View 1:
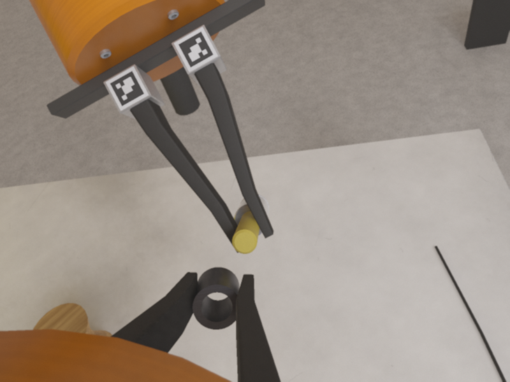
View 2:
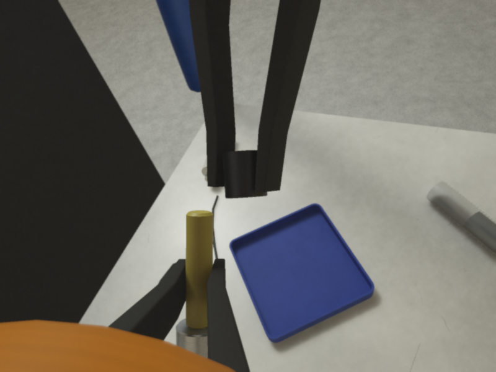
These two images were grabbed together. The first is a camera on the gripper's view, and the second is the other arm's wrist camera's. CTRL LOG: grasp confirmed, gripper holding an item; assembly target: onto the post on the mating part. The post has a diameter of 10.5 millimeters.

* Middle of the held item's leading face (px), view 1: [218, 287]
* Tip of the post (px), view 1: [244, 242]
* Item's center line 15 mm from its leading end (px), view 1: [217, 303]
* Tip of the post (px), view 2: [199, 211]
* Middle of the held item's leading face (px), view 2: [246, 197]
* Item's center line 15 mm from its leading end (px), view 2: [243, 160]
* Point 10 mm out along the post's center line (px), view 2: [199, 185]
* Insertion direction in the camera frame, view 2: [-0.01, 1.00, 0.08]
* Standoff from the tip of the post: 5 mm
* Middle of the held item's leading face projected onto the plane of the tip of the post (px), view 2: [246, 208]
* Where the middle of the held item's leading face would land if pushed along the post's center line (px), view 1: [219, 282]
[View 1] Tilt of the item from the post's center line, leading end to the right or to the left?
Left
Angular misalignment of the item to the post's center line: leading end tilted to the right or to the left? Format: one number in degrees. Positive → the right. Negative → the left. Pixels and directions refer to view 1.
-7
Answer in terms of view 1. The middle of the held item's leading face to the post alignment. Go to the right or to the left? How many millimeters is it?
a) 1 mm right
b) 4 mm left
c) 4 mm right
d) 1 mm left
c
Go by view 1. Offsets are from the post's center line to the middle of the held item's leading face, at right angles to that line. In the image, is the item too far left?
Yes
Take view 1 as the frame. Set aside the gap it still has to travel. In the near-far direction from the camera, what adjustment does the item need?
Move it nearer the camera.
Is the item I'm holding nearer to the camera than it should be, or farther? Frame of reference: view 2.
It's farther than it should be.
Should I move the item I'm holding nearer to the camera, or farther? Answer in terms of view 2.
I should move it nearer.
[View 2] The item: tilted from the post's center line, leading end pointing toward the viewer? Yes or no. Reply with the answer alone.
Yes
